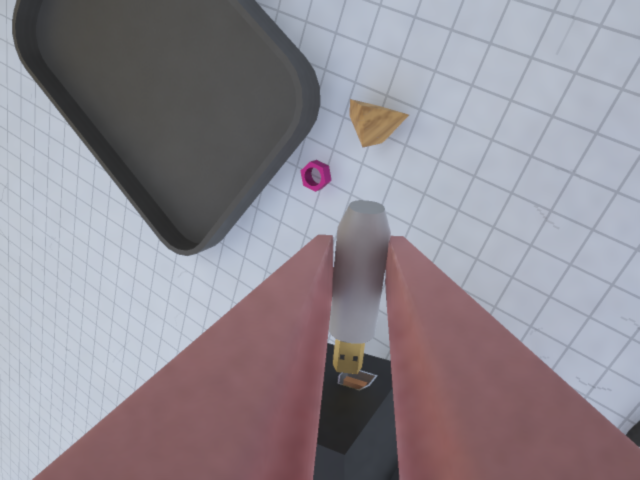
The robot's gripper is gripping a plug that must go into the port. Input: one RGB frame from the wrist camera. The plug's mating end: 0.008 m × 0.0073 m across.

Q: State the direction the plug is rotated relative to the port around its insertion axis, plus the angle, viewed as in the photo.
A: counterclockwise, 25°

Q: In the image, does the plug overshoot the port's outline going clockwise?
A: No.

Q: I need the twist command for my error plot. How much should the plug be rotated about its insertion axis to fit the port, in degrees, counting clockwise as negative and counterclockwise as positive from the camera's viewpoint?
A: -25°

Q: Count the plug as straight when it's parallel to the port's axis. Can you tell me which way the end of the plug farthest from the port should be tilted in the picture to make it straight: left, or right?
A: Left

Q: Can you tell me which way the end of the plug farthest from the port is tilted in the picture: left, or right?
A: Right

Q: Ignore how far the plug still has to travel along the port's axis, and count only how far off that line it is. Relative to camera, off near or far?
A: Far

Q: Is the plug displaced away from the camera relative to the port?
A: Yes

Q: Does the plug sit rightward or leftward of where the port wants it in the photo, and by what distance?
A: Leftward, 2 mm

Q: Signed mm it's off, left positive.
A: 2 mm

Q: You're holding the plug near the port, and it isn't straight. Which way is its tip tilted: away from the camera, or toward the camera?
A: away

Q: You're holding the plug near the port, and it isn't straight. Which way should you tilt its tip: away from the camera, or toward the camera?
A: toward

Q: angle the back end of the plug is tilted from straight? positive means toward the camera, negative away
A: +10°
